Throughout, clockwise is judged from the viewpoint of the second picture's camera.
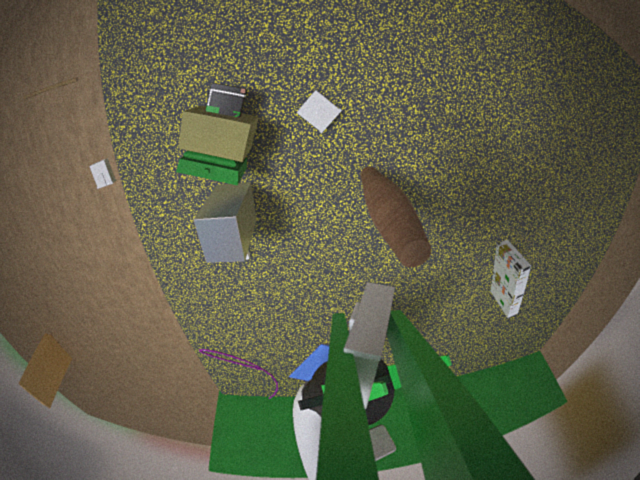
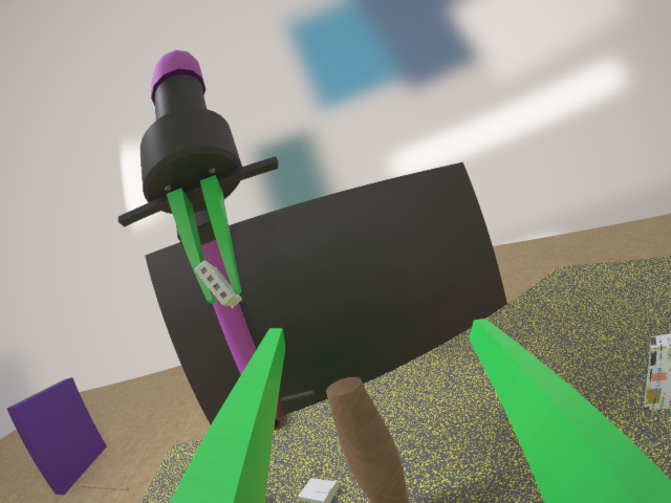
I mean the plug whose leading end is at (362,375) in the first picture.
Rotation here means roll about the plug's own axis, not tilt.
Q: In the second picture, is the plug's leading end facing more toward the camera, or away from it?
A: toward
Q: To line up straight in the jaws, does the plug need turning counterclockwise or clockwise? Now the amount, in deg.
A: clockwise, 20°
